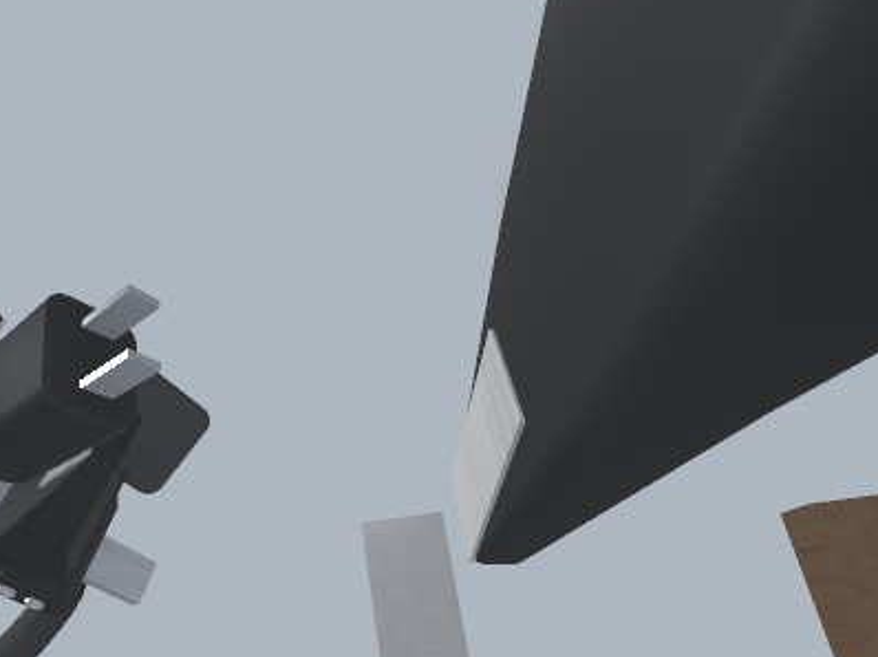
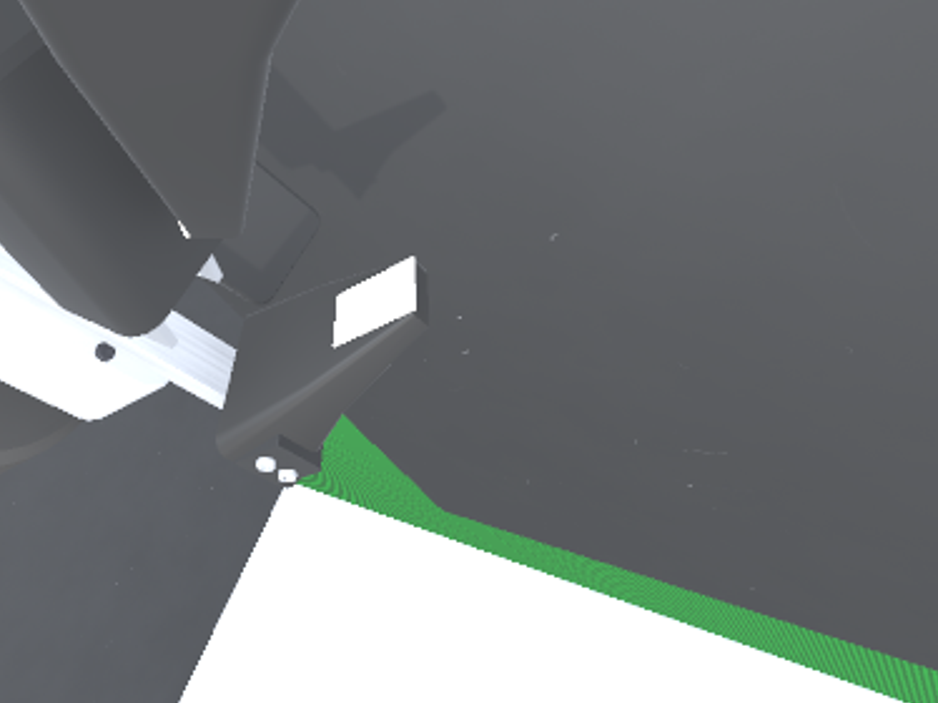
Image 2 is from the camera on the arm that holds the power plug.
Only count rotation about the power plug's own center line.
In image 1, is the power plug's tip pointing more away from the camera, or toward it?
toward

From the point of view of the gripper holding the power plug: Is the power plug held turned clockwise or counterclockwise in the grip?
clockwise

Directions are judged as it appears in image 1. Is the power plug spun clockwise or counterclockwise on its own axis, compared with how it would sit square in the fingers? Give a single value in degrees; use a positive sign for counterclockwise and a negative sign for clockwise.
25

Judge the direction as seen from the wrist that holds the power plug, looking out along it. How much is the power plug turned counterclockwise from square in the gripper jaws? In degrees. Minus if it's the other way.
-25

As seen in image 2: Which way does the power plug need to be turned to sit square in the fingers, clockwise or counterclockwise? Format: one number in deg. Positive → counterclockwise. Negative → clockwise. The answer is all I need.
25
